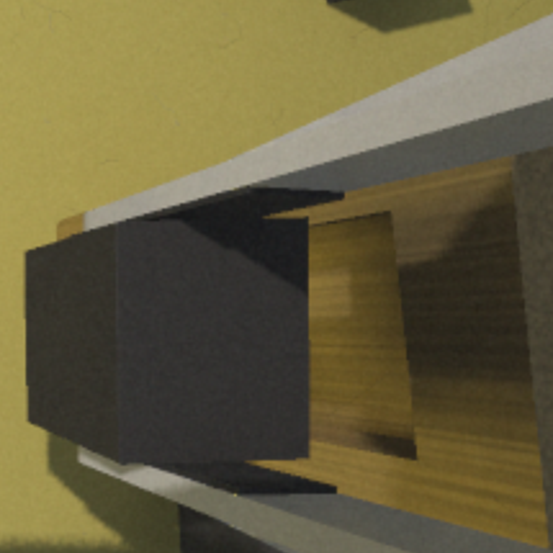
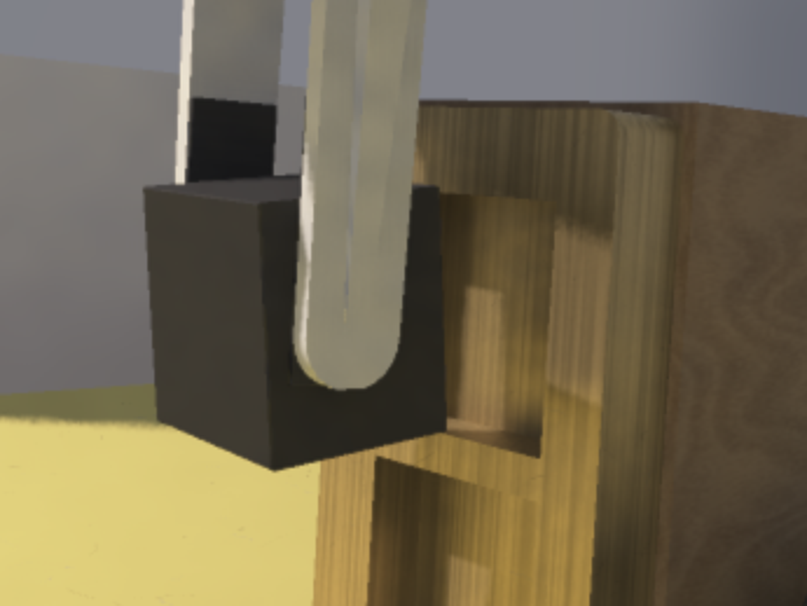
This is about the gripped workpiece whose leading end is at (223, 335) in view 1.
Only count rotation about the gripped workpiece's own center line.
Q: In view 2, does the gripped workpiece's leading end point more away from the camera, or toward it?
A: away
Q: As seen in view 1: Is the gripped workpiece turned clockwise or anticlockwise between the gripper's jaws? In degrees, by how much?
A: 1° clockwise
